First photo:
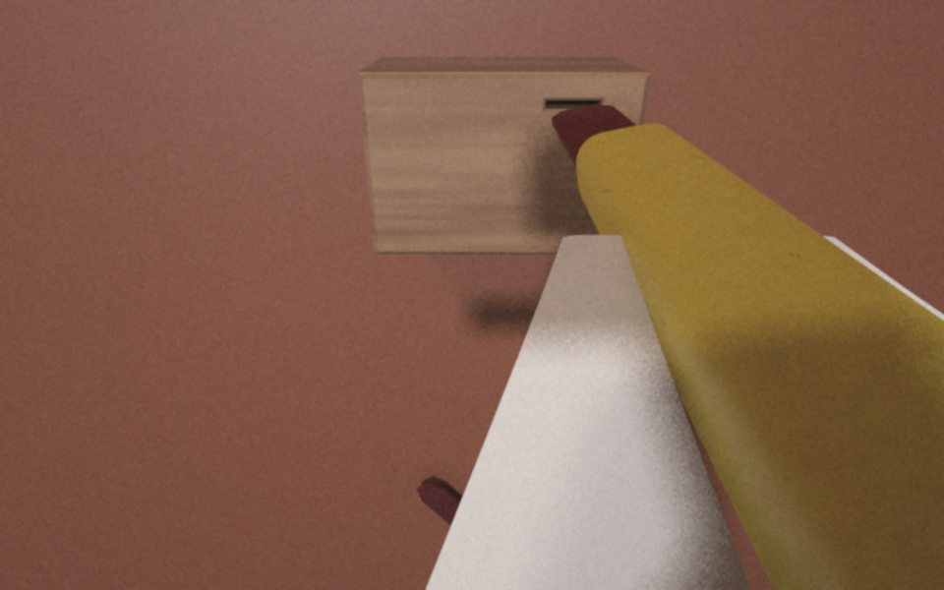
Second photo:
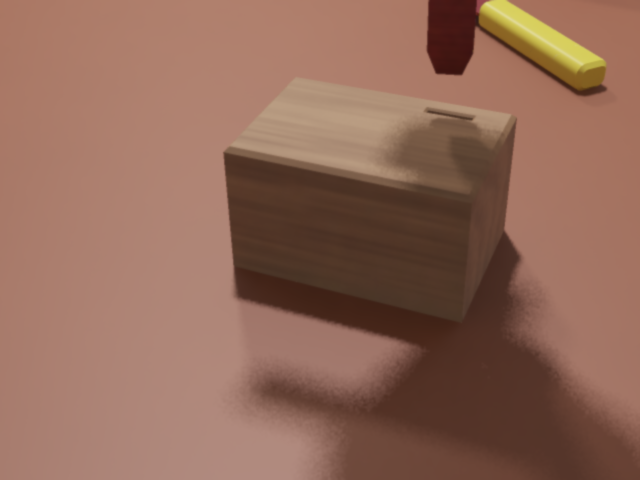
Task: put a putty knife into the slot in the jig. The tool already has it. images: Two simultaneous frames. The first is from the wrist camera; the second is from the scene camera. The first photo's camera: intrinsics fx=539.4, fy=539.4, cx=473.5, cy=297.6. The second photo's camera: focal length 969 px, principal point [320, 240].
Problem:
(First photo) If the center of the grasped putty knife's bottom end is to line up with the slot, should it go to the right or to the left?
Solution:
Right
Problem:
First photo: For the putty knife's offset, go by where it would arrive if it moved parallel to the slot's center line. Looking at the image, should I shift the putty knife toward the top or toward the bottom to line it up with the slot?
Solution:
Shift it toward the bottom of the image.
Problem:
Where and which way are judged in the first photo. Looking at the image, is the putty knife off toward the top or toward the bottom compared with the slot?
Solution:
It's off toward the top of the image.
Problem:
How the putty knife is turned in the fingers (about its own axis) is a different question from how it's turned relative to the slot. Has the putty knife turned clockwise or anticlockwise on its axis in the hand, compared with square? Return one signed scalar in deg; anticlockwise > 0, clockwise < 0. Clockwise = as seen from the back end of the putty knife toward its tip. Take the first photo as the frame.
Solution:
11.5
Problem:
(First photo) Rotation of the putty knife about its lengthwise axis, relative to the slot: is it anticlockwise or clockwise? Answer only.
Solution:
Anticlockwise
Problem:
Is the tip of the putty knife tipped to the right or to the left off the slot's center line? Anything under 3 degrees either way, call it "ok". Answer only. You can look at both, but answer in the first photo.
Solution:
ok
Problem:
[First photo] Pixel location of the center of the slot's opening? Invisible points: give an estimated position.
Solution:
[573, 105]
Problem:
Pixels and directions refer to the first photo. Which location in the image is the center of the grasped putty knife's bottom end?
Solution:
[577, 109]
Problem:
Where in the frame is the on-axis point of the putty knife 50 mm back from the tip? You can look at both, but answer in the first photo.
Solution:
[620, 160]
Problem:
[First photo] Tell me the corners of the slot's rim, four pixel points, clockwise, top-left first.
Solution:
[546, 100], [602, 100], [601, 109], [545, 109]
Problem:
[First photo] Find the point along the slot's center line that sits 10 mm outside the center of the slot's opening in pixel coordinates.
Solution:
[580, 111]
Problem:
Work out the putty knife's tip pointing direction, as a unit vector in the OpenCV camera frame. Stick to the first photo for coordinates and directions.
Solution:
[0.02, -0.48, 0.88]
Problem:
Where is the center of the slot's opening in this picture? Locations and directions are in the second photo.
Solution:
[449, 113]
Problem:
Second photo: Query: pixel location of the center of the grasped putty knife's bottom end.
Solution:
[448, 74]
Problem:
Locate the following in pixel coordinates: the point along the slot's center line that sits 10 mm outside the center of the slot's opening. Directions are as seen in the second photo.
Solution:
[451, 86]
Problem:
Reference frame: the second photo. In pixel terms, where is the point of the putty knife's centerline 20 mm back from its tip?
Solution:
[451, 15]
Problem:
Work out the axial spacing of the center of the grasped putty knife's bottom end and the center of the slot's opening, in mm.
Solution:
13.4 mm
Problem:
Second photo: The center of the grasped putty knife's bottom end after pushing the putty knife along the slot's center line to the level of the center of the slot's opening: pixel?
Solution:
[446, 111]
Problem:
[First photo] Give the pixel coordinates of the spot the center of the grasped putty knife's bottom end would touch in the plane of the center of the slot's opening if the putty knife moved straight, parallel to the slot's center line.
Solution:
[569, 100]
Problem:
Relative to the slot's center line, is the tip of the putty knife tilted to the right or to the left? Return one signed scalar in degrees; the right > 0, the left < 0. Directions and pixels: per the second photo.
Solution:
0.8
